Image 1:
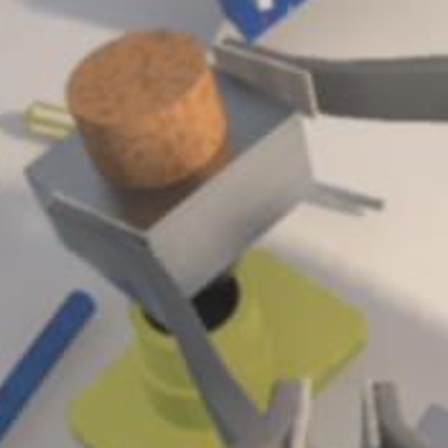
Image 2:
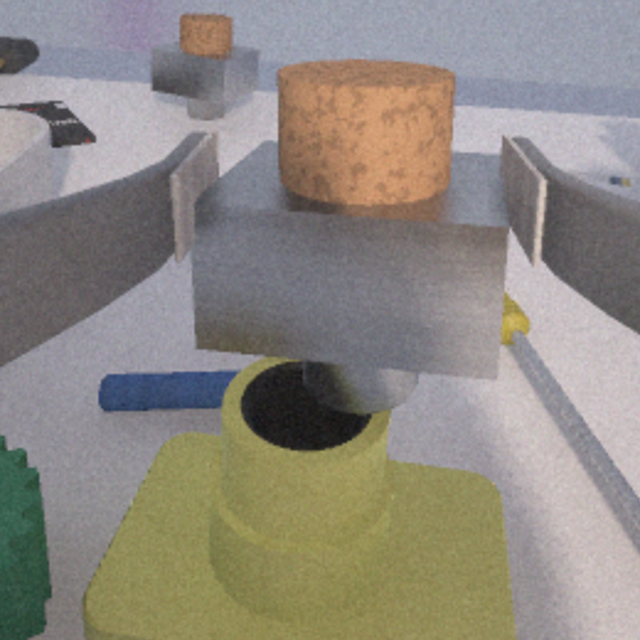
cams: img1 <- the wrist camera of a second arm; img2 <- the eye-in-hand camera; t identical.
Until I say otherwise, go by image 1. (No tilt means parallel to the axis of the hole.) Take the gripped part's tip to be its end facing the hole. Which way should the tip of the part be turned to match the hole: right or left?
Left

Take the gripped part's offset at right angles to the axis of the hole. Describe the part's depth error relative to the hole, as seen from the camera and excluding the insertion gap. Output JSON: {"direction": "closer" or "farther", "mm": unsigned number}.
{"direction": "farther", "mm": 8.8}

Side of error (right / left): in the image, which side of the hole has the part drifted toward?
Right
